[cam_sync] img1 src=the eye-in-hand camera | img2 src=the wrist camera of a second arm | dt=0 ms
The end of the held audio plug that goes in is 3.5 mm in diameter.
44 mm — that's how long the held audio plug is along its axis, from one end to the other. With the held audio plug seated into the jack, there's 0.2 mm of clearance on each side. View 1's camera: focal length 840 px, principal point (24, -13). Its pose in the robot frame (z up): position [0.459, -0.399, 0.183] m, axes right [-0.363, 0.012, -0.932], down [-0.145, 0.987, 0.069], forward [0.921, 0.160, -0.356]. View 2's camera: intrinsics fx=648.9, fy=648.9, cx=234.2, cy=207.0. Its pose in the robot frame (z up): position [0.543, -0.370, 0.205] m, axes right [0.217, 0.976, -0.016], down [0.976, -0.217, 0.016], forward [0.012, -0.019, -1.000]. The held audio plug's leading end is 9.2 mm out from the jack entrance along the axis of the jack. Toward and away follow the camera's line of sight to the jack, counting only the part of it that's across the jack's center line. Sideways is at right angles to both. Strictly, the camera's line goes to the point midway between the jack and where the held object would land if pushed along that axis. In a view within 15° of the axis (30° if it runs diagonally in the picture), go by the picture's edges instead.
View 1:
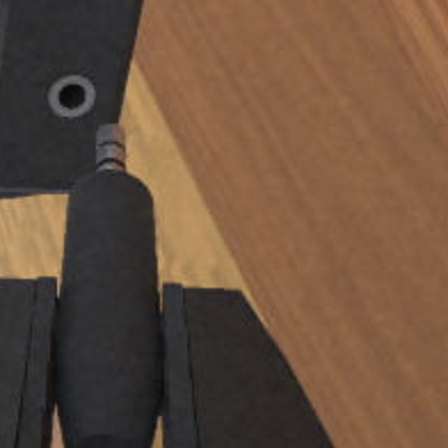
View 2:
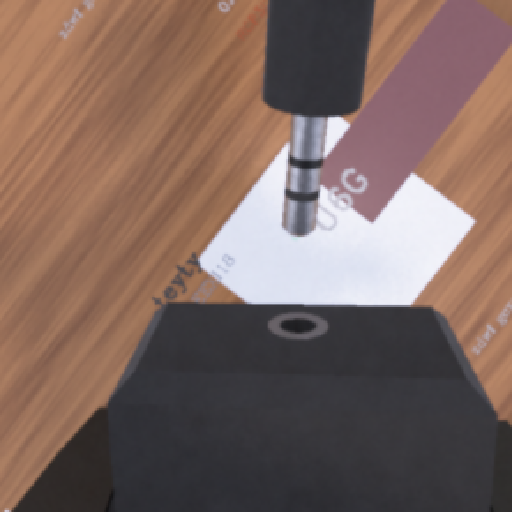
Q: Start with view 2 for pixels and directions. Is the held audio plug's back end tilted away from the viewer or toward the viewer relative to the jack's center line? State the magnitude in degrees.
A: toward, 13 degrees
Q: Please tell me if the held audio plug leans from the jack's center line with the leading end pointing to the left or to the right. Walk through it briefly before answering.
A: Leading end at (298, 230)
20 mm back along its center line: (317, 36)
If it were straight, that would be at (298, 30)
The difference has a component of 18.3 px to the right
At about 10.86 px/mm, that's 18.3 / 10.86 = 1.7 mm
Its back end leans asin(1.7 / 20) = 5° that way, so its leading end points to the left
Answer: left
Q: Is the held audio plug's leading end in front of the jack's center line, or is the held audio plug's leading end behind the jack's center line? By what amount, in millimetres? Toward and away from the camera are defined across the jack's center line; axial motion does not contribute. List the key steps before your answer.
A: View 2: leading end at (298, 230), jack at (298, 325)
View 1: leading end at (111, 133), jack at (72, 96)
Let g be the gap along the axis, d the offset away from view 2's camera, and s the offset to the right in view 2
s ≈ 0.0 mm
In view 2 it looks 9.7 mm out along the axis: 0.91 g + 0.42 d = 9.7
In view 1 it looks 2.8 mm across the axis (right is positive): 0.88 d - 0.48 s = 2.8
Solving: g = 9.2 mm, d = 3.2 mm
Answer: behind, 3.2 mm
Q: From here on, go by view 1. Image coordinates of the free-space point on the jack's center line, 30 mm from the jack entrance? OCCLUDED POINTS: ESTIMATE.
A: (128, 238)
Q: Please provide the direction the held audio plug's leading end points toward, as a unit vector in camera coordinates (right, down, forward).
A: [0.10, -0.39, 0.91]
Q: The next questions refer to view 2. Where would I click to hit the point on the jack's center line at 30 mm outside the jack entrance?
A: (299, 21)
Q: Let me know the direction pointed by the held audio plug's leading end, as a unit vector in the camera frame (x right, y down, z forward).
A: [-0.04, 0.89, 0.46]
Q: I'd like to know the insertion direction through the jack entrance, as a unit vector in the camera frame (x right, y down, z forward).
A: [0.02, 0.97, 0.25]
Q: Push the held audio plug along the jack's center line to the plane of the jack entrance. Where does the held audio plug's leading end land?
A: (298, 313)
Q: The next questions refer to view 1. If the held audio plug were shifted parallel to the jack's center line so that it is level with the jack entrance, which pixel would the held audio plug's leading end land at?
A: (95, 97)
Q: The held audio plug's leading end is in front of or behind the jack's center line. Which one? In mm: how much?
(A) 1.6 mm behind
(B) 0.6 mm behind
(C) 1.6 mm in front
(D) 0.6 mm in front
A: A
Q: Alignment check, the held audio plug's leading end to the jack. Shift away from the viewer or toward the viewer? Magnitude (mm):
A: toward, 1.6 mm
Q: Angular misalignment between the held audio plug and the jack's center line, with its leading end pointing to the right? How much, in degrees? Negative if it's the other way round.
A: 14
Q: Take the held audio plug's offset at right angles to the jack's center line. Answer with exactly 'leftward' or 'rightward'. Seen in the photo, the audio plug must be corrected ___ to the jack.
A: leftward
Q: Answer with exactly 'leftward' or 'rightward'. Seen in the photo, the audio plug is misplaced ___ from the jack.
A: rightward
